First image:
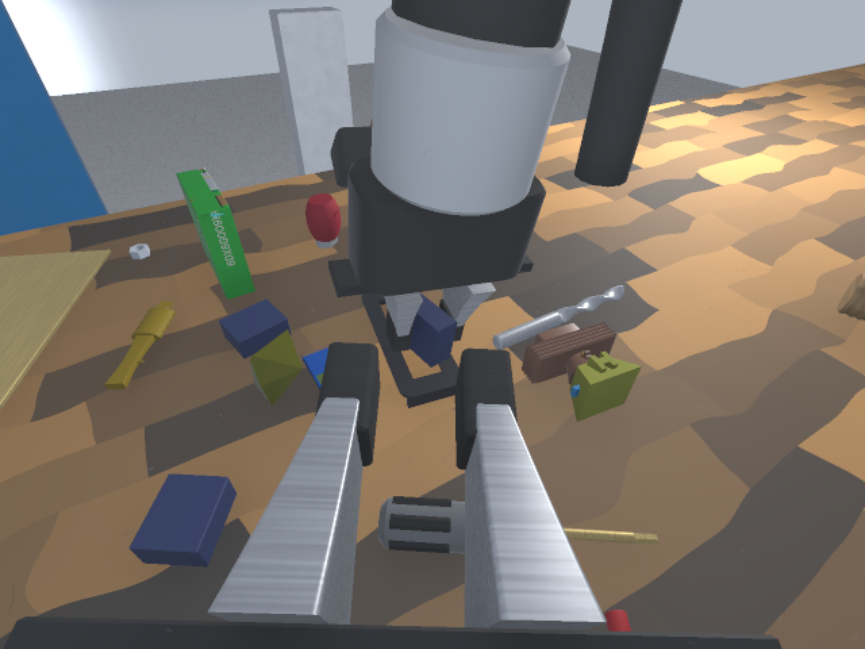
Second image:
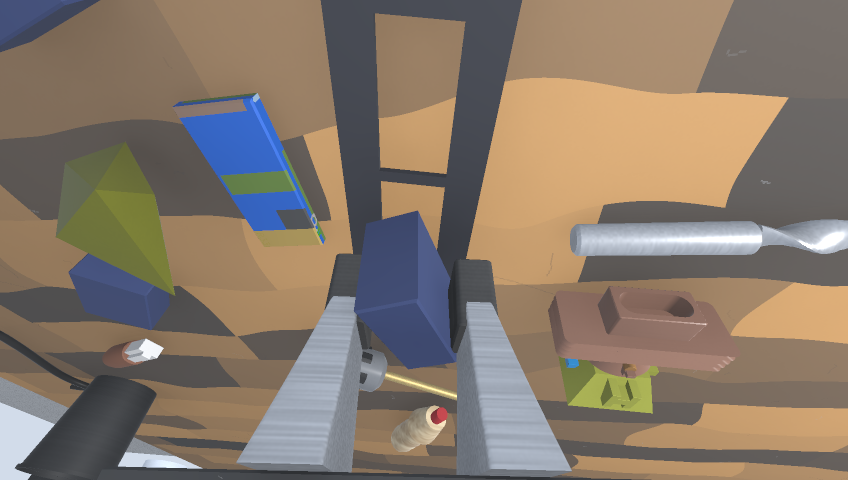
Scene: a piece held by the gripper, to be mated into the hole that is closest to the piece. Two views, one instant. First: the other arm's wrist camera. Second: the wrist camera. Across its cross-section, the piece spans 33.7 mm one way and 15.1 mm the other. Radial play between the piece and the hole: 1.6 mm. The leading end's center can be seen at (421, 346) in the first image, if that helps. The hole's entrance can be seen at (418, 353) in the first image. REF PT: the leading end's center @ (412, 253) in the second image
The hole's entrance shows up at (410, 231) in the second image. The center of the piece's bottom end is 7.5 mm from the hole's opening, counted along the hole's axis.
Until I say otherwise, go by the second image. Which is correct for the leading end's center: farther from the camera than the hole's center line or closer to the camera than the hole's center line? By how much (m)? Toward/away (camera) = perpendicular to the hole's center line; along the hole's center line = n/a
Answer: 0.0016 m farther
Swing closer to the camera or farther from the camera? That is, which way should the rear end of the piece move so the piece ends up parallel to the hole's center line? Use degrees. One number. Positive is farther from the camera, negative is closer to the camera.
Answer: -1.7
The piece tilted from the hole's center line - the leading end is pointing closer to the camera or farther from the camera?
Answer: Closer
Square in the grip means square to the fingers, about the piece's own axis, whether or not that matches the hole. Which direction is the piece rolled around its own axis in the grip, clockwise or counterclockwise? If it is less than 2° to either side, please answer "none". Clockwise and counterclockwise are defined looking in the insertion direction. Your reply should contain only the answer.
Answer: Counterclockwise
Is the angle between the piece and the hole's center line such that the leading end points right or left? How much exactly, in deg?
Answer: 6.2° left
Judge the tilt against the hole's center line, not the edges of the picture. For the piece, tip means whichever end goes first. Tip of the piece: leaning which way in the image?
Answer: Left
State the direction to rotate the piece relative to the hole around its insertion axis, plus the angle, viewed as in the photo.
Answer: clockwise, 21.8°
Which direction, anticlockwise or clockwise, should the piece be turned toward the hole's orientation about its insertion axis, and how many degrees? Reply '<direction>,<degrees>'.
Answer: clockwise,21.8
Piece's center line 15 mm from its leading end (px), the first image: (424, 327)
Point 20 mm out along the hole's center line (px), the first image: (417, 329)
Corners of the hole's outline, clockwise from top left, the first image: (394, 338), (422, 331), (442, 371), (413, 378)
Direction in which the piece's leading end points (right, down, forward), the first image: [-0.13, 0.75, 0.65]
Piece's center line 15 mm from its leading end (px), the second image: (412, 295)
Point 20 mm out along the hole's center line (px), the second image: (401, 281)
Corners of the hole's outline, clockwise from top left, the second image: (379, 180), (444, 187), (434, 272), (383, 266)
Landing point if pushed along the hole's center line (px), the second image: (415, 236)
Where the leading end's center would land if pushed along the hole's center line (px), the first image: (421, 355)
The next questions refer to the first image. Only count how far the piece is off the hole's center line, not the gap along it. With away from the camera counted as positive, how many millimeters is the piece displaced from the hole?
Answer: -1.1 mm
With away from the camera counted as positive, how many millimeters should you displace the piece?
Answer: 1.1 mm
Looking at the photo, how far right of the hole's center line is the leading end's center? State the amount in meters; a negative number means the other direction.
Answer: 0.0022
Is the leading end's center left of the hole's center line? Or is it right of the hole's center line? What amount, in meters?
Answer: 0.0022 m right
